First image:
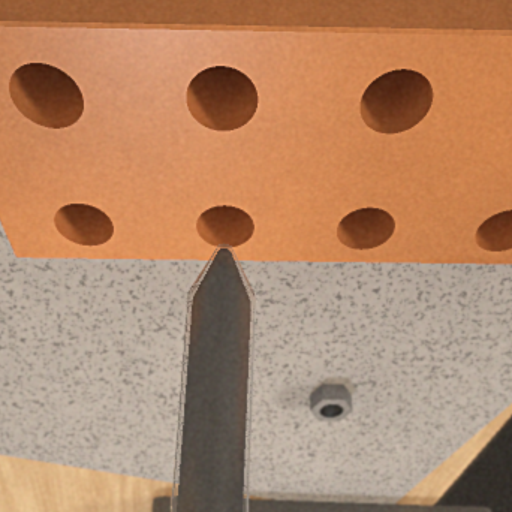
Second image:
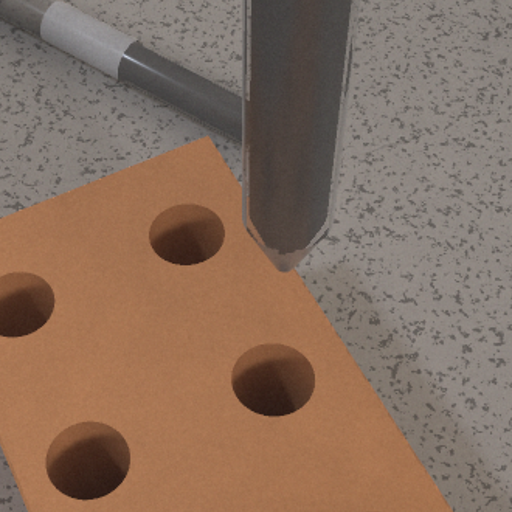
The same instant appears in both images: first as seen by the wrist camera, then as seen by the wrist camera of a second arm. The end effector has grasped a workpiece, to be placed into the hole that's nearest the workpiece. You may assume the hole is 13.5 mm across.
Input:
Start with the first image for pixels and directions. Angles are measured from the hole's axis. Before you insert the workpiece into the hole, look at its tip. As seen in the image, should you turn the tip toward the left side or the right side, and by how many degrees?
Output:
The left side, 2 degrees

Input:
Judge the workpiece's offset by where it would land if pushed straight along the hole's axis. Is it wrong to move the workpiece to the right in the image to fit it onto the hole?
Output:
Yes
